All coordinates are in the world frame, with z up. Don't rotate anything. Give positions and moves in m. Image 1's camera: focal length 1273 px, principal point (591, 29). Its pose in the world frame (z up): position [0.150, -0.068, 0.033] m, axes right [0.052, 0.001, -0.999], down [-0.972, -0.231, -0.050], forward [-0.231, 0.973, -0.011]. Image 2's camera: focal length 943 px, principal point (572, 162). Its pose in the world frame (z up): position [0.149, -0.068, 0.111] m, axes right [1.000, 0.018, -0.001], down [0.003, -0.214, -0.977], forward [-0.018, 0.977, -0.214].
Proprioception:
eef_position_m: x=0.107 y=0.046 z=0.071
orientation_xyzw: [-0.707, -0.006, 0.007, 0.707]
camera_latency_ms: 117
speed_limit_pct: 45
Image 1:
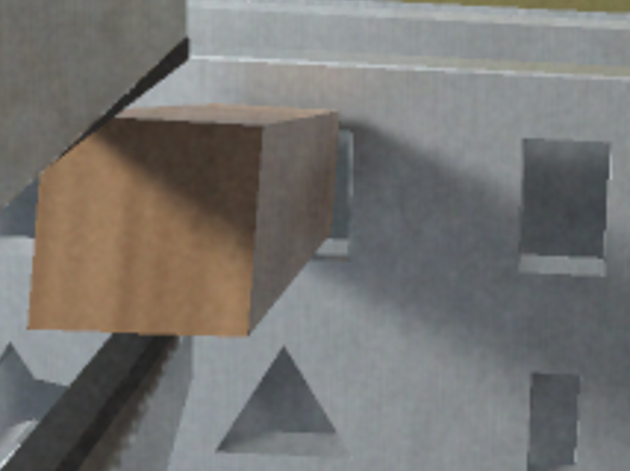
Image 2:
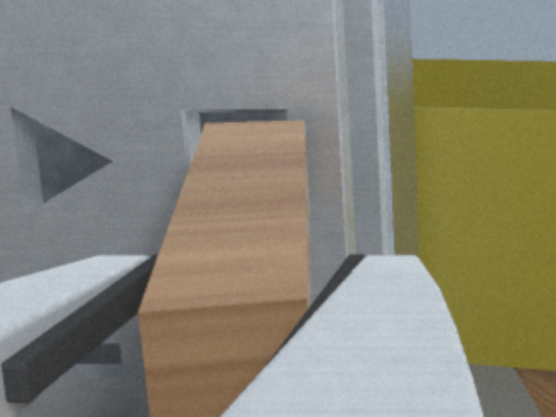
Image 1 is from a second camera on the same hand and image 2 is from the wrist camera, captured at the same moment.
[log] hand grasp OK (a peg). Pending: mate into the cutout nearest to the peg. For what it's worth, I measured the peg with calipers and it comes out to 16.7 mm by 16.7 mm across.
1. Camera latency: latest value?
117 ms
